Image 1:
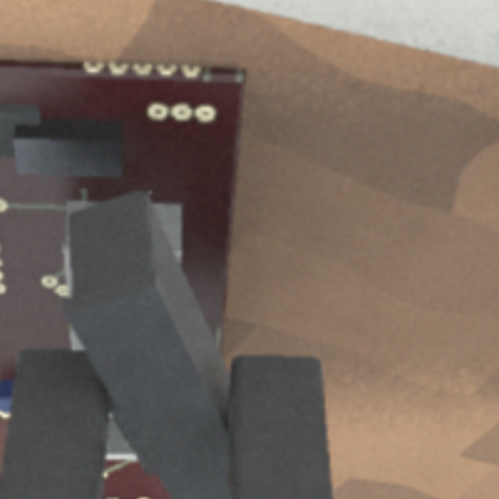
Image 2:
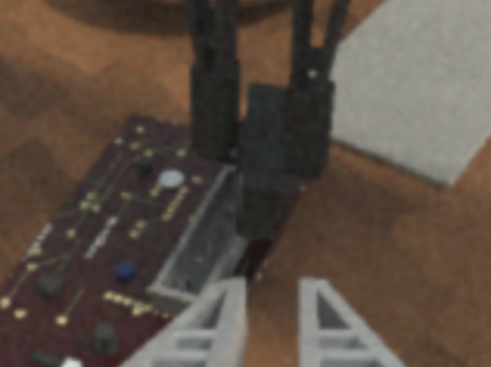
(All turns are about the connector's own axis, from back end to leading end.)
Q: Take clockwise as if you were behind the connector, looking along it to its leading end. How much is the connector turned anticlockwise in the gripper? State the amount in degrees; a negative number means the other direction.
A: 20
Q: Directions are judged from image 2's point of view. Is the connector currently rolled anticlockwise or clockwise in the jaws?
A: Anticlockwise
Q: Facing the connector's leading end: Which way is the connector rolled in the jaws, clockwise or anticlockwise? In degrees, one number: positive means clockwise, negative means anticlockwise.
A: 20
